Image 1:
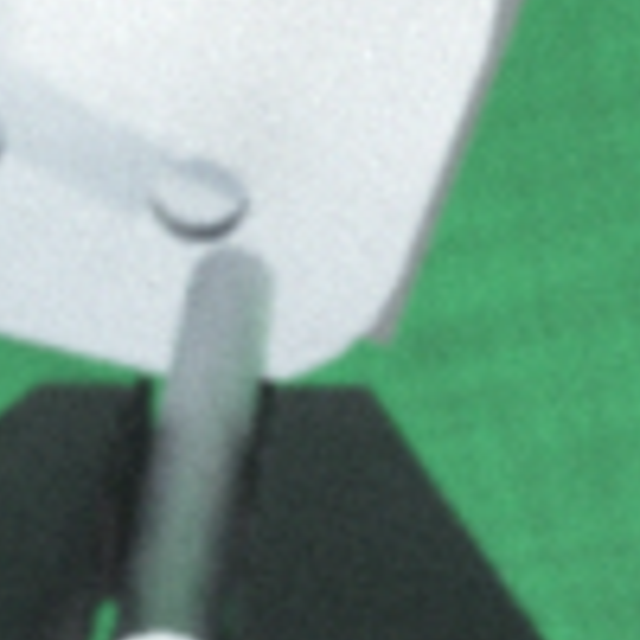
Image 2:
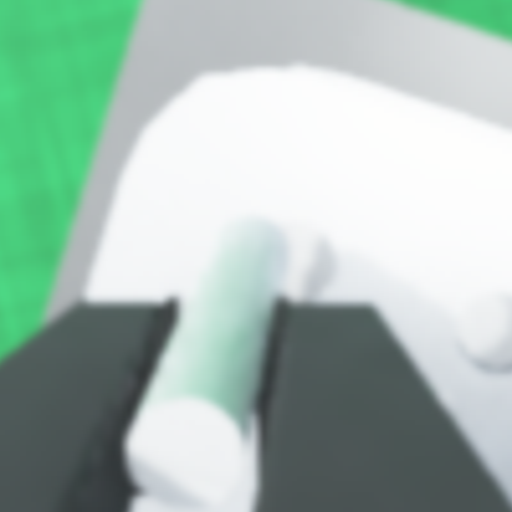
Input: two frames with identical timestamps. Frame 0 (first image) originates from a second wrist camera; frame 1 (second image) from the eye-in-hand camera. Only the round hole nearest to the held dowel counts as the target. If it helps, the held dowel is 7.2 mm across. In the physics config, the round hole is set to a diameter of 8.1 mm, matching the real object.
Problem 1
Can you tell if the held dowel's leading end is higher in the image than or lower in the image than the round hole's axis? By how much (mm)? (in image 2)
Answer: higher, 2.0 mm

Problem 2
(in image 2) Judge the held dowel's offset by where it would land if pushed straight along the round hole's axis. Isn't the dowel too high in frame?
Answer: Yes
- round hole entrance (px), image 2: (296, 262)
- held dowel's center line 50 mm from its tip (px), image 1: (176, 612)
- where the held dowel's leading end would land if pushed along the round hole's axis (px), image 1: (232, 222)

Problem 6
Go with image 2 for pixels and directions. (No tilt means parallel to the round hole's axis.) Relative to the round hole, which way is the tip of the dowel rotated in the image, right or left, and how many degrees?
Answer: Left, 3 degrees

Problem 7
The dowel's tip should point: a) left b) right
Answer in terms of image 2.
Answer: b
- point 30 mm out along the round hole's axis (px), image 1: (193, 392)

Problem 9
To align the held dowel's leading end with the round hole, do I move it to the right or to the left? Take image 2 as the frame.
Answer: right
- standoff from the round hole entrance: 11.1 mm
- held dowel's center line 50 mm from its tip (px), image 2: (199, 414)
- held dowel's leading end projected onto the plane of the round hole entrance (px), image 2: (268, 240)
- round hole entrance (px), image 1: (199, 201)
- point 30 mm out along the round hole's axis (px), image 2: (255, 300)
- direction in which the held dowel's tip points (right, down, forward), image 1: [0.00, -0.45, 0.89]
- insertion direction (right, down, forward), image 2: [0.05, -0.15, 0.99]
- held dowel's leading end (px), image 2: (252, 252)

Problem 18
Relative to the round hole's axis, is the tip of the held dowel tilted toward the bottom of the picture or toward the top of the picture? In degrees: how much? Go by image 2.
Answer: up, 7°

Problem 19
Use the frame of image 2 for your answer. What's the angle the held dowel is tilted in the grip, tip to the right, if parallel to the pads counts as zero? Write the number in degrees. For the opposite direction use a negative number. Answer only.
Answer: 0
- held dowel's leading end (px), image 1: (232, 287)
